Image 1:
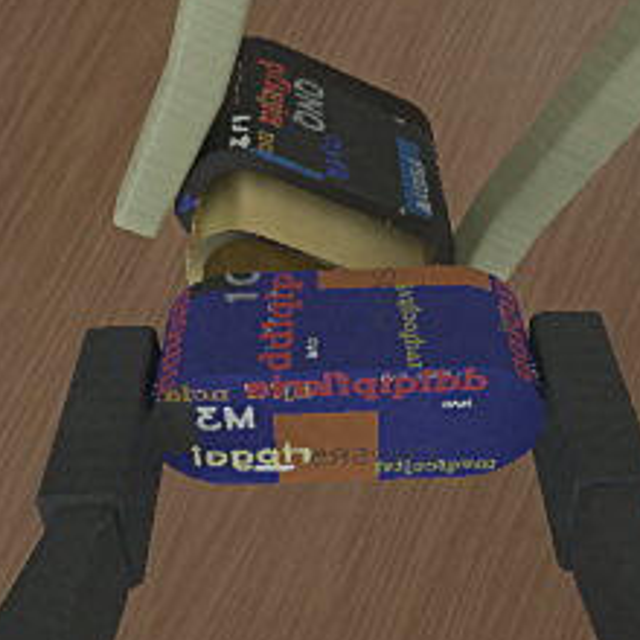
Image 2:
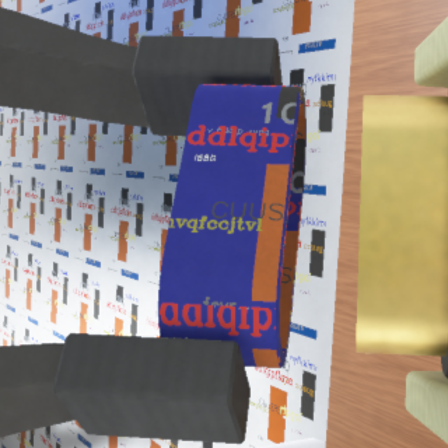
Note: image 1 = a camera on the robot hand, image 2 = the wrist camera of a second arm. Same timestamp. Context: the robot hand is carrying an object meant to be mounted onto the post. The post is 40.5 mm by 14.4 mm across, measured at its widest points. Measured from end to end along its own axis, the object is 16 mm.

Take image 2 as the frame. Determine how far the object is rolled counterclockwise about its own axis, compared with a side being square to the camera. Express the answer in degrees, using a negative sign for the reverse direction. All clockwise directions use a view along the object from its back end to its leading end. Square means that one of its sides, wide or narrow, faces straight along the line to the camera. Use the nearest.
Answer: 33
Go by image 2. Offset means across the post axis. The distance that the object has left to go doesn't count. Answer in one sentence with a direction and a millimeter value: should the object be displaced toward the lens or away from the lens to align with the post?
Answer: It should be displaced 6 mm away from the lens.
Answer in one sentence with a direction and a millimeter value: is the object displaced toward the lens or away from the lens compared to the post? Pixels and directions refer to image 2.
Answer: It is displaced 6 mm toward the lens.
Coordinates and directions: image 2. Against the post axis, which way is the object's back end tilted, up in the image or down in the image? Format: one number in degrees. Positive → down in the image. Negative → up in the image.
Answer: -1
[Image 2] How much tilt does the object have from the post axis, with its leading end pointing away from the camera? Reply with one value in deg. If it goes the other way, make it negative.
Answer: 0
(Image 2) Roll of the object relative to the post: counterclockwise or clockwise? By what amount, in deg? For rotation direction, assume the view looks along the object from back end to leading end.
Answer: 30 degrees counterclockwise
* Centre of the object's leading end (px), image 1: (344, 323)
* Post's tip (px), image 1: (320, 299)
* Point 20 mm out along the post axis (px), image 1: (322, 415)
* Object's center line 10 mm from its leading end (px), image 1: (345, 385)
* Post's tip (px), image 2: (360, 223)
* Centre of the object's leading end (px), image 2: (294, 220)
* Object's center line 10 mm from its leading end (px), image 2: (228, 217)
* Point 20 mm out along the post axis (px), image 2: (234, 219)
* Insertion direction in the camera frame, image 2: [1.00, 0.03, -0.09]
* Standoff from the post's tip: 10 mm
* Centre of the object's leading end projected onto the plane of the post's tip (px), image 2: (359, 221)
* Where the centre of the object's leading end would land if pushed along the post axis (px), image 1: (341, 270)
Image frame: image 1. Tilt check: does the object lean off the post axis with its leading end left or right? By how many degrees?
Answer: 1 degree right
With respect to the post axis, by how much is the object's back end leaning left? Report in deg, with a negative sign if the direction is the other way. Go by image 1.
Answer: 1
